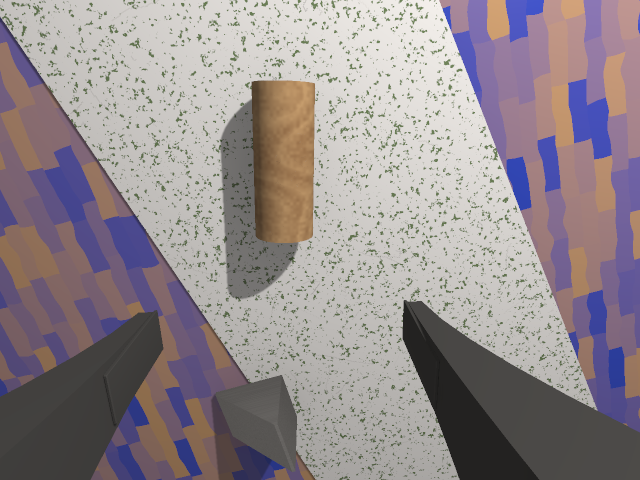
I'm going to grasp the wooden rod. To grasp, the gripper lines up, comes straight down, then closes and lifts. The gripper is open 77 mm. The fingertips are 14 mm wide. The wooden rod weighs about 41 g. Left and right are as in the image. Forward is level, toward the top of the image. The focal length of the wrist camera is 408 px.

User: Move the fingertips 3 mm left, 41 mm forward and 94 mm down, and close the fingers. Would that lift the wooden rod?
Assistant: No
